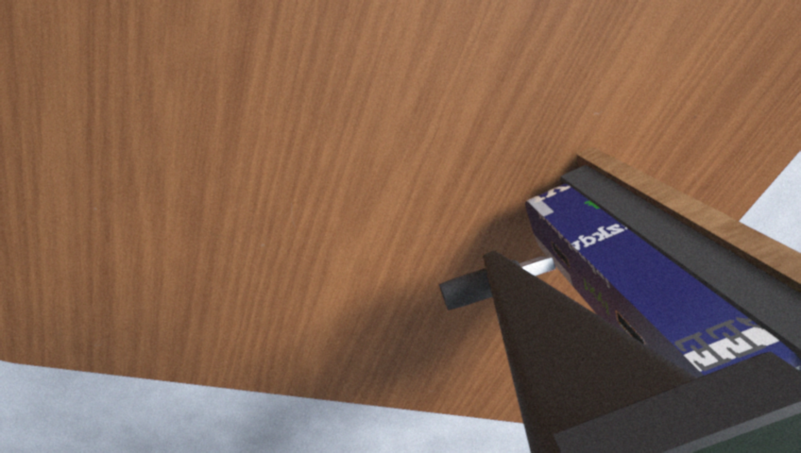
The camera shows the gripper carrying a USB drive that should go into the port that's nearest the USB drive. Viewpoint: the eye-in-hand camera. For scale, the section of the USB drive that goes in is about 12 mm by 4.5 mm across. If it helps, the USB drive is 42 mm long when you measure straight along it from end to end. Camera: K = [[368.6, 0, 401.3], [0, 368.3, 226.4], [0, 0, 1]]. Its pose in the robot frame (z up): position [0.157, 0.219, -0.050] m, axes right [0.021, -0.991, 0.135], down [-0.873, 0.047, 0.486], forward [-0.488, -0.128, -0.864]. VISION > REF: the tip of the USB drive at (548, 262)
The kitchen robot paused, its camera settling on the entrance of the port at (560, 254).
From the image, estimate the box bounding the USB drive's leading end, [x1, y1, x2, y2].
[540, 256, 556, 268]

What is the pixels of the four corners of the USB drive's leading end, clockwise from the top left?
(540, 256), (552, 257), (556, 268), (544, 267)

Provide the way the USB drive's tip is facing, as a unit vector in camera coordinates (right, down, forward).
[0.95, -0.31, 0.00]

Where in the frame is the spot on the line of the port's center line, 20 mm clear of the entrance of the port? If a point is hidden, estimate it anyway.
(513, 274)

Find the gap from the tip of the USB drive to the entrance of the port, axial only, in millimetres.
7 mm

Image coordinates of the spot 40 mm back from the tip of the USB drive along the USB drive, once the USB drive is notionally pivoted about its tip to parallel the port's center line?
(451, 303)

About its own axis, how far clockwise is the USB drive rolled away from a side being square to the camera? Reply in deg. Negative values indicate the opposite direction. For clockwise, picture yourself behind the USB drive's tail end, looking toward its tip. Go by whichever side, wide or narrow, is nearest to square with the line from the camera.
9

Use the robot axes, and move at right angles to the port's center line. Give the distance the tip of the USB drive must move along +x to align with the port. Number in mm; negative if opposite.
-4

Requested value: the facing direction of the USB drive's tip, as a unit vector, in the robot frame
[0.29, -0.96, -0.03]

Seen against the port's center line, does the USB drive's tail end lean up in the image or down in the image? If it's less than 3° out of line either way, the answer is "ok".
up

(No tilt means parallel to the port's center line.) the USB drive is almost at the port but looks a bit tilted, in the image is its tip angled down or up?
its tip is angled down.

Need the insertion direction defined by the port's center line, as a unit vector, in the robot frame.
[0.43, -0.91, 0.00]

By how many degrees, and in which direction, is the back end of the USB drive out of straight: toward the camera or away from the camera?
7°, toward the camera

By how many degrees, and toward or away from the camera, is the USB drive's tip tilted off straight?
7 degrees, away from the camera.

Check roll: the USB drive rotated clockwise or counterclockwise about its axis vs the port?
counterclockwise

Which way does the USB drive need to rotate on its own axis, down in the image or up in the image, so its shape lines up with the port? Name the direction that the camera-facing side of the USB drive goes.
down

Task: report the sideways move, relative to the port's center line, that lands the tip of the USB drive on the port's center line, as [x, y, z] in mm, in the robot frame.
[-4.2, -2.0, -6.4]

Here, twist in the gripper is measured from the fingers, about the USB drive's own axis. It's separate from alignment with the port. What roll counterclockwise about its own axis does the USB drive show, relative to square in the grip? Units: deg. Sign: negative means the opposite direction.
24

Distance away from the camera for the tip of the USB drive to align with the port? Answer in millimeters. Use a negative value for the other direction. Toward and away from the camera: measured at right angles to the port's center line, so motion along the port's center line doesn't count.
8
